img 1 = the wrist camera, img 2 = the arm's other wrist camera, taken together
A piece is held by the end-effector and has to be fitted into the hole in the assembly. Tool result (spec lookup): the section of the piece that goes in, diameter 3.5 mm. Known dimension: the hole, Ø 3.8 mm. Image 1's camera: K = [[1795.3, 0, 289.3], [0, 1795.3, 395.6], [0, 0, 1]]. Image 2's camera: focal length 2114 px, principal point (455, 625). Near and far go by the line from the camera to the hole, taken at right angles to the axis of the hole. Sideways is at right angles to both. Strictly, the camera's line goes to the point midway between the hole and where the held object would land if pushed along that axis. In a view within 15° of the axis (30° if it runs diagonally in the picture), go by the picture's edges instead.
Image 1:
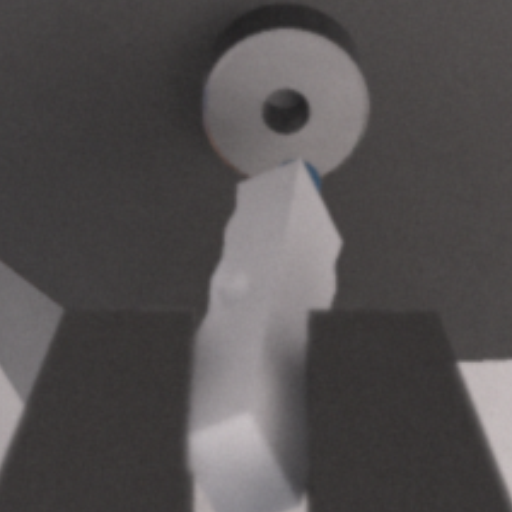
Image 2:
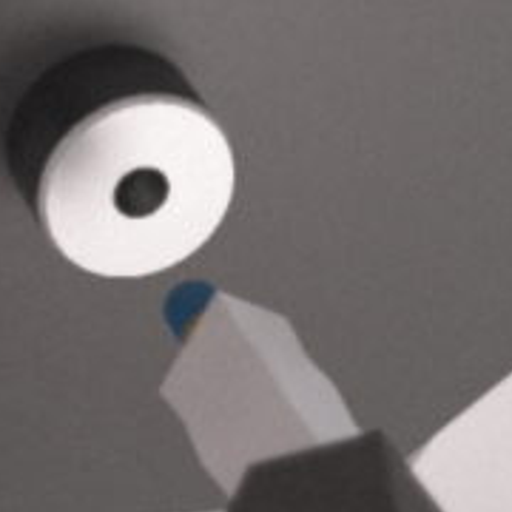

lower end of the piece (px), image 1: (296, 181)
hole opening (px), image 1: (285, 111)
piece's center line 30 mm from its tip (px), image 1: (255, 383)
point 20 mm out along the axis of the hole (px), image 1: (290, 220)
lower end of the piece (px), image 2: (190, 304)
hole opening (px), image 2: (141, 192)
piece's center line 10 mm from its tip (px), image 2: (247, 393)
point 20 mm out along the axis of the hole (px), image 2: (267, 380)
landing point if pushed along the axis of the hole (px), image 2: (129, 212)
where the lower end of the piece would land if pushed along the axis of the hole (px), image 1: (294, 128)

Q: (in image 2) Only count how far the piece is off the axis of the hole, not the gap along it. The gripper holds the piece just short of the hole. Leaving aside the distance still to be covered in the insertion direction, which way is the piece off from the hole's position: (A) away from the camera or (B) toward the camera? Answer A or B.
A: A

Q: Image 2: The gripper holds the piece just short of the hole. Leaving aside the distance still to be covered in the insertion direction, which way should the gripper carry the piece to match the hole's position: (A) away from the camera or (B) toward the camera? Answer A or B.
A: B

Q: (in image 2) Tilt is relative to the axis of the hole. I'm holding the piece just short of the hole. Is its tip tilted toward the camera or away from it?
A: Away from the camera.
